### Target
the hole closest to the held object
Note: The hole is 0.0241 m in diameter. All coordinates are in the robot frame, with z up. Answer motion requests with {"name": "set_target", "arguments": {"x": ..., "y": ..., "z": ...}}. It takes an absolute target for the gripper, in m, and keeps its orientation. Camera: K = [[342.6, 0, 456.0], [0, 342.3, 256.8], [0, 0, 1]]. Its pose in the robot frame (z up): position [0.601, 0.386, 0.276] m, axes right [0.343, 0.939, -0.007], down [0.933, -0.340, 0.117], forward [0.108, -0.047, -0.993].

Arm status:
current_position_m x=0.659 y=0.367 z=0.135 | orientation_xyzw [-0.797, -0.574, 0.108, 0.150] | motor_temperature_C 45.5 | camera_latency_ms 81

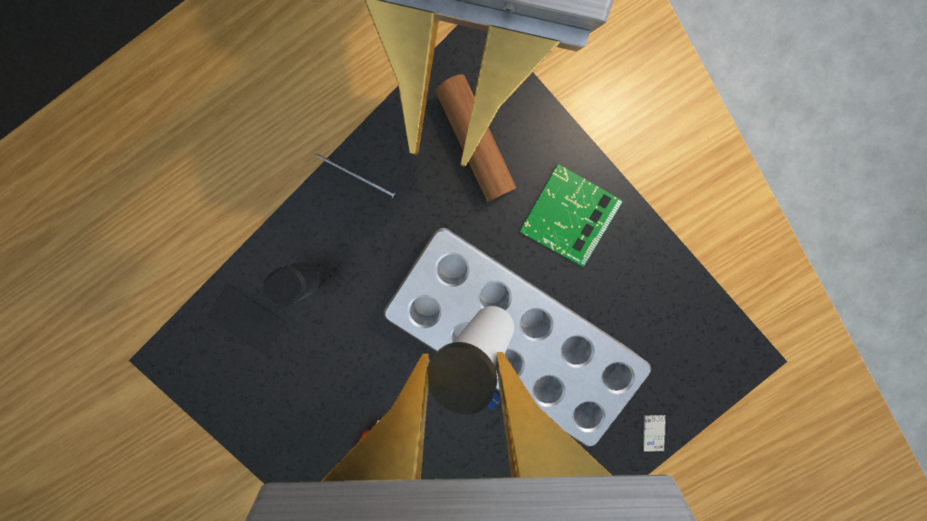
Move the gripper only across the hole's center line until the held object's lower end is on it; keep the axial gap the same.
{"name": "set_target", "arguments": {"x": 0.664, "y": 0.374, "z": 0.135}}

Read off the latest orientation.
[-0.797, -0.574, 0.108, 0.150]

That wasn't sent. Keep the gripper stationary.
{"name": "set_target", "arguments": {"x": 0.659, "y": 0.367, "z": 0.135}}
